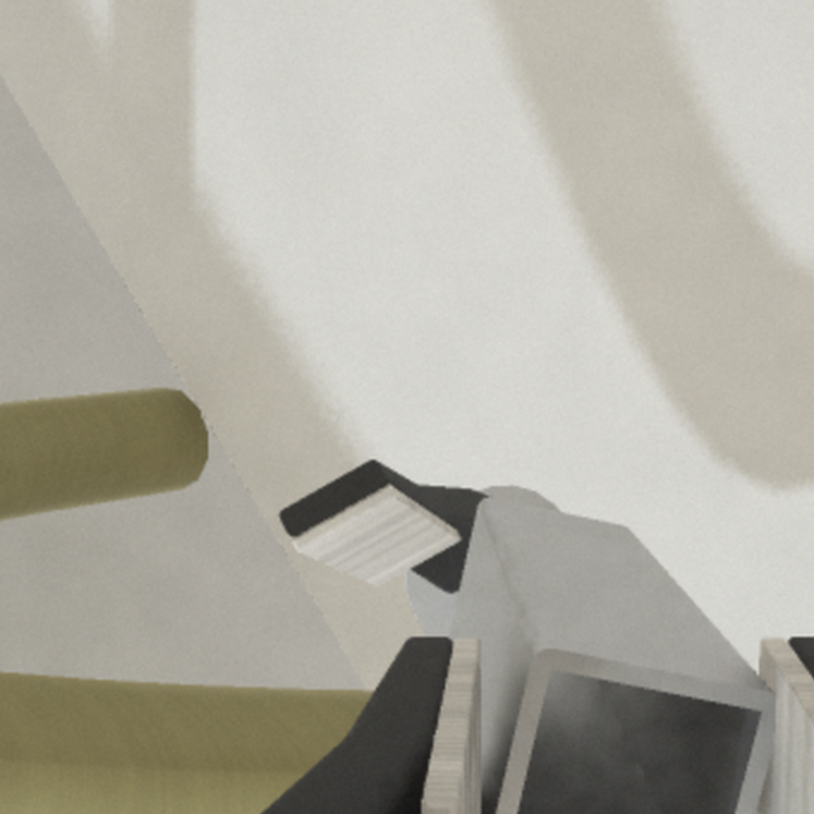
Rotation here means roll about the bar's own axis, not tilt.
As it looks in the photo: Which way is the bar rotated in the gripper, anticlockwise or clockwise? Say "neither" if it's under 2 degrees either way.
clockwise
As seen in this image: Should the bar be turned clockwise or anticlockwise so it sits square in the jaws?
anticlockwise
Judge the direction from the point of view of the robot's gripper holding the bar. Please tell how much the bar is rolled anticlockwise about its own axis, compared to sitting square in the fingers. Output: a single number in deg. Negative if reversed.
-13
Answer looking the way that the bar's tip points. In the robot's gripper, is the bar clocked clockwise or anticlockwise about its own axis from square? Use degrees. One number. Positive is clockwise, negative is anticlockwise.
13
